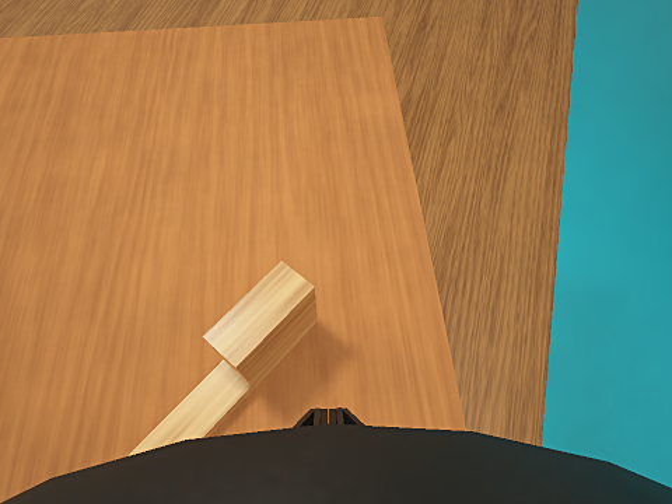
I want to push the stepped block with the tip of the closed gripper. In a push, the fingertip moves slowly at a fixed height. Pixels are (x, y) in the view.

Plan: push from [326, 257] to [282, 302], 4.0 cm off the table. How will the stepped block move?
It slides along with almost no turn.
